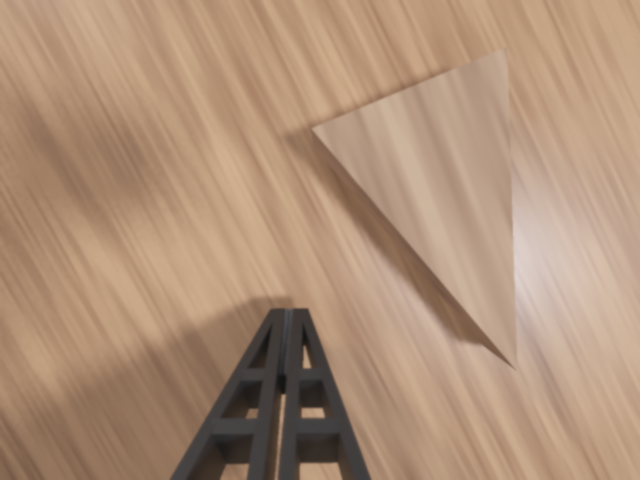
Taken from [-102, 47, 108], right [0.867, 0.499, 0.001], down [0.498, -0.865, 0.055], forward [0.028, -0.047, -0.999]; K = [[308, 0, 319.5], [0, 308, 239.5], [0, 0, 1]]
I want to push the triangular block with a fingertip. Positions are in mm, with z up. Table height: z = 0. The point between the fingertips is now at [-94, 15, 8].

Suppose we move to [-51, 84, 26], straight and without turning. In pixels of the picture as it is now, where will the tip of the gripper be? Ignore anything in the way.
[554, 199]

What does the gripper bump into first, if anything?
The triangular block
